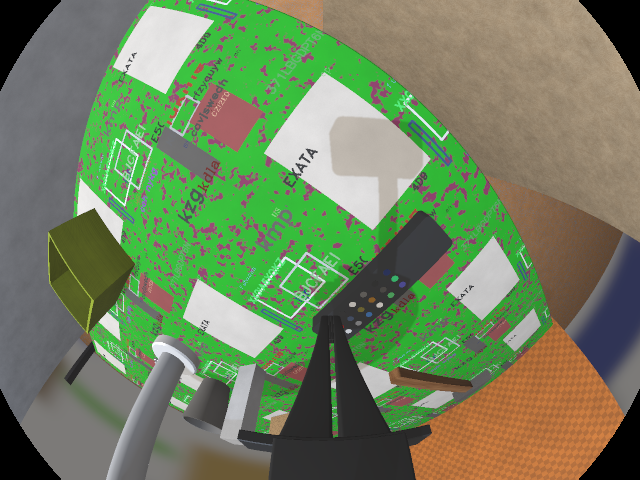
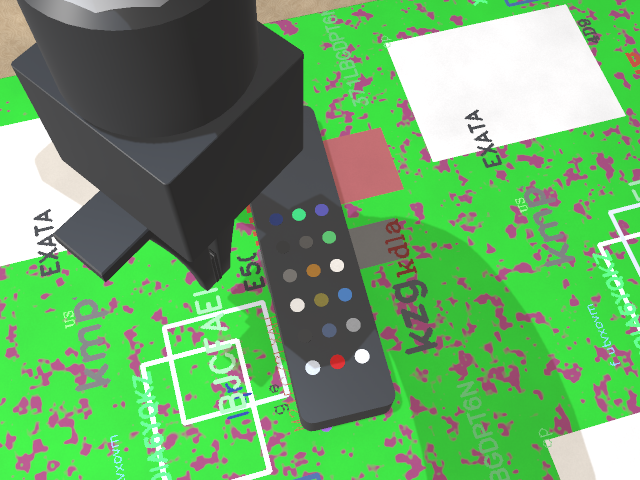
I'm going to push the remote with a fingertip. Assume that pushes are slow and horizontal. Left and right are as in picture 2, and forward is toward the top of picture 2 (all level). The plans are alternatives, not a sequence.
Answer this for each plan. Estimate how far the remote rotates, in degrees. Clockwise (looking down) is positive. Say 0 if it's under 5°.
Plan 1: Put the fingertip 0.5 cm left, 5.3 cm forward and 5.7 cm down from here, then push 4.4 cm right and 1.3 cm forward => 22
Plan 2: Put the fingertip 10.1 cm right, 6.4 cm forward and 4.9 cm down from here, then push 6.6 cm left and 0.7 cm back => -18
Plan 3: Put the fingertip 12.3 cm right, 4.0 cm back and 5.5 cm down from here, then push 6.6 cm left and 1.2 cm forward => 14
